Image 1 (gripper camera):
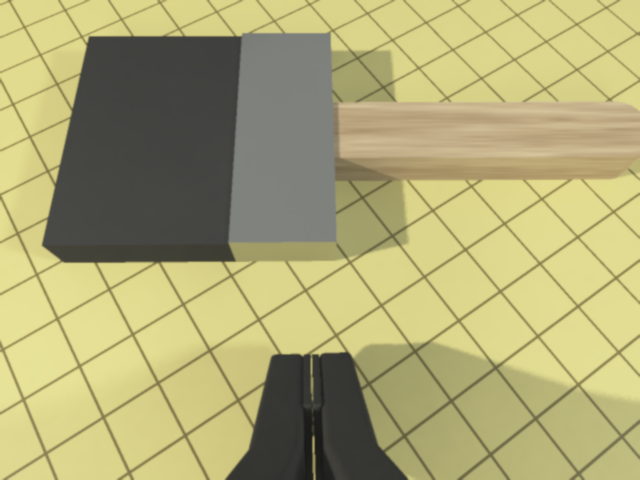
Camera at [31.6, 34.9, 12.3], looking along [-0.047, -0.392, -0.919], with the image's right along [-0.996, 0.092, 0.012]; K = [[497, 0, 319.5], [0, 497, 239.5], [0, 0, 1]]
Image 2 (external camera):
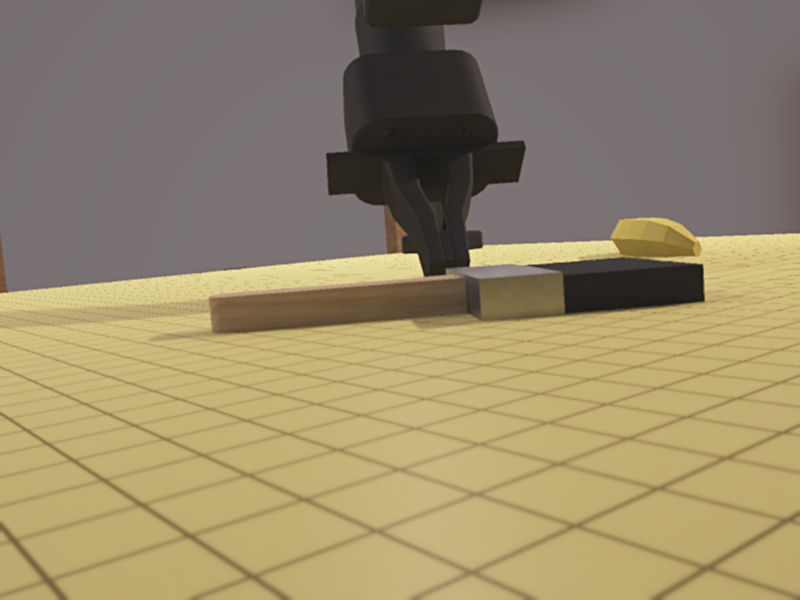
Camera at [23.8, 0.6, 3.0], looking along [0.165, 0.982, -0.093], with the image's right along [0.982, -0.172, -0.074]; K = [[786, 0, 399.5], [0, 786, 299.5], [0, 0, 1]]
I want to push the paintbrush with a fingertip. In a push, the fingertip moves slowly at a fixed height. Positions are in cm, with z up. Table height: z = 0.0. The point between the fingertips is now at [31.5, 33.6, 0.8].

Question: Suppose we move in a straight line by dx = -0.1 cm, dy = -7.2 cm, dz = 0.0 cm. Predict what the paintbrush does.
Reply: It slides along with almost no turn.
